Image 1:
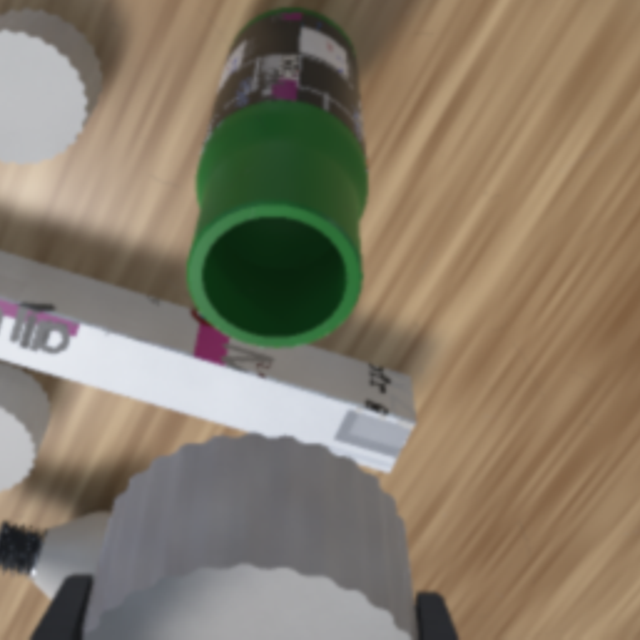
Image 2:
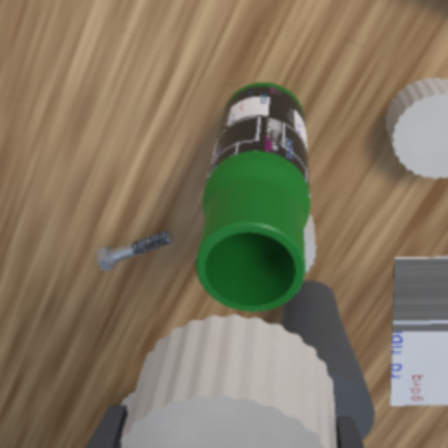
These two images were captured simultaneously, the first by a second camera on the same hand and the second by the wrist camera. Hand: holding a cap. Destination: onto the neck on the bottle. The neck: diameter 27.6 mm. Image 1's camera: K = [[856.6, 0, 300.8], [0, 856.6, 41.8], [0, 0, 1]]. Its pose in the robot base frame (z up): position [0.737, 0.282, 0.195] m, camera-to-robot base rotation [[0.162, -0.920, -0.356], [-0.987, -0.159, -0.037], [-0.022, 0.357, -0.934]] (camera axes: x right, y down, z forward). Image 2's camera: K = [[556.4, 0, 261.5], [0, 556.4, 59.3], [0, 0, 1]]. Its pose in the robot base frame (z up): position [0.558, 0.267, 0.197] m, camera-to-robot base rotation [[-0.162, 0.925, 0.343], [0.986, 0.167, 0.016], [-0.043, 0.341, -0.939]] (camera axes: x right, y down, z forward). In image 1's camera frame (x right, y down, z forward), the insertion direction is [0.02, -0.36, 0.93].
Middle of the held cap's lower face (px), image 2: [236, 391]
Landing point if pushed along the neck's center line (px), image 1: [274, 318]
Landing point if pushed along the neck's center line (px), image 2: [250, 245]

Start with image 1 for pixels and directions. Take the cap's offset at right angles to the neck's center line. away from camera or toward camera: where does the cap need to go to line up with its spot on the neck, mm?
toward camera, 7.4 mm

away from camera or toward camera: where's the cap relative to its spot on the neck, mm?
away from camera, 7.4 mm
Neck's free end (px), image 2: [250, 270]
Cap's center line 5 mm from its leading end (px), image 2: [233, 418]

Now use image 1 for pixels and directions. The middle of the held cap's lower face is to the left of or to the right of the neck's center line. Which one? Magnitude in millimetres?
Right, 0.5 mm
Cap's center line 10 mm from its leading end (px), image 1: [251, 634]
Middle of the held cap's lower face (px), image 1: [256, 545]
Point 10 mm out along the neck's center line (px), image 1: [270, 321]
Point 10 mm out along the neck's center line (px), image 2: [247, 300]
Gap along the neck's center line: 39.8 mm

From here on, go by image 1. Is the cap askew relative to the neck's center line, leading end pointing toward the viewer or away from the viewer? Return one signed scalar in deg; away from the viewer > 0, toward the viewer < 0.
-1
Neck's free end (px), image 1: [274, 278]
